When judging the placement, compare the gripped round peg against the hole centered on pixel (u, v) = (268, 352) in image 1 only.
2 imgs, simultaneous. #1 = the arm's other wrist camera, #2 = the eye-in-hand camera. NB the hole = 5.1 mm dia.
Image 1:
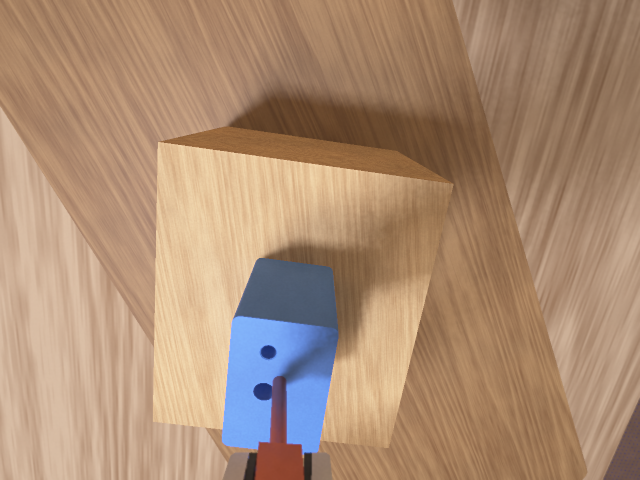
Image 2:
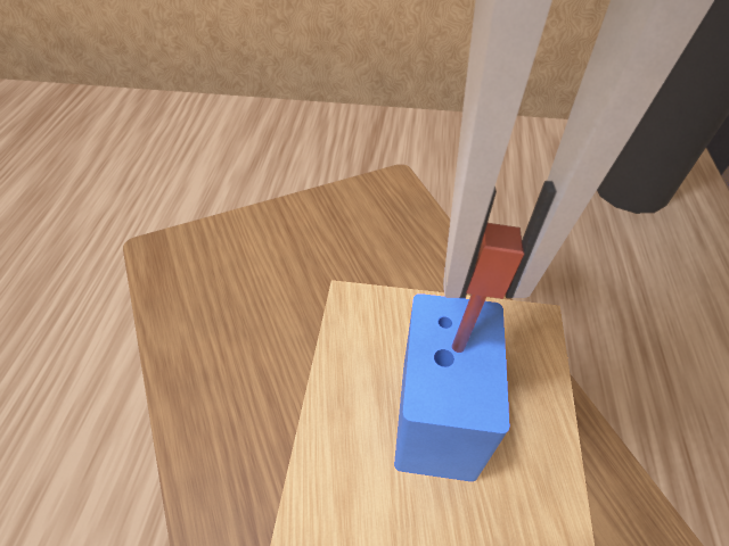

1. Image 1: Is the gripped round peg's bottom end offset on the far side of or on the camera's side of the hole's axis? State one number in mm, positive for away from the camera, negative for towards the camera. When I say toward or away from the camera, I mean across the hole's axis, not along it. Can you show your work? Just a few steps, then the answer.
Image 1: leading end at (279, 382), hole at (268, 352)
Image 2: leading end at (458, 347), hole at (445, 322)
Let g be the gap along the axis, d the offset away from image 1's camera, and s the offset to the right in image 1
s ≈ 5.1 mm
In image 1 it looks 8.5 mm out along the axis: 0.55 g + 0.83 d - 0.03 s = 8.5
In image 2 it looks -7.5 mm out along the axis: 0.57 g - 0.81 d + 0.11 s = -7.5
Solving: g = 0.3 mm, d = 10.2 mm
Final answer: 10.2

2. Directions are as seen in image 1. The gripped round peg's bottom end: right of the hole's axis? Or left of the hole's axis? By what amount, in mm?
Right, 5.1 mm

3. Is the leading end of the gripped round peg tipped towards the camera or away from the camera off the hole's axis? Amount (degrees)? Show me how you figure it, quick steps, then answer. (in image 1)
Leading end at (279, 382)
30 mm back along its center line: (278, 448)
If it were straight, that would be at (269, 454)
The difference has a component of 6.7 px towards the camera
At about 3.05 px/mm, that's 6.7 / 3.05 = 2.2 mm
Its tail end leans asin(2.2 / 30) = 4° that way, so its leading end points away from the camera
Final answer: Away, 4°
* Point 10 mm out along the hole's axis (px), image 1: (264, 371)
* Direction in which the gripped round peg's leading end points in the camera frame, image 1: [-0.08, -0.26, 0.96]
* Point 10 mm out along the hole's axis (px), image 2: (449, 306)
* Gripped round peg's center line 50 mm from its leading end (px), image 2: (499, 245)
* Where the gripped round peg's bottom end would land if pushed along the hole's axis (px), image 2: (457, 347)
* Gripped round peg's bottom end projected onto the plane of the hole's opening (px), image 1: (279, 381)
